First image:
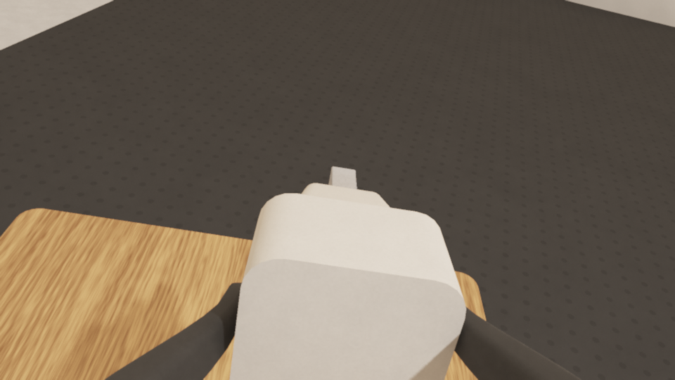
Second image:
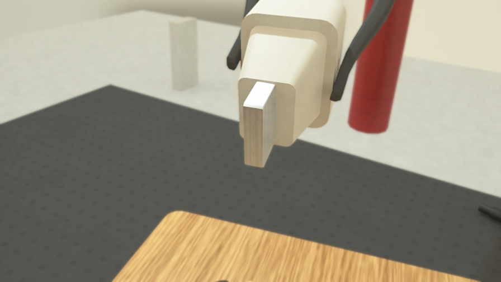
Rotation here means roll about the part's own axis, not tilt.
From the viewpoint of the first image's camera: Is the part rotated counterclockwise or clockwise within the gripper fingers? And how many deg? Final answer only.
clockwise, 10 degrees
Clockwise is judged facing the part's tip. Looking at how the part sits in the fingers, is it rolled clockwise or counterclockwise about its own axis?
counterclockwise
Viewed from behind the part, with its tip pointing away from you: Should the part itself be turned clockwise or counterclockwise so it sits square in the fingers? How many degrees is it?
counterclockwise, 10 degrees
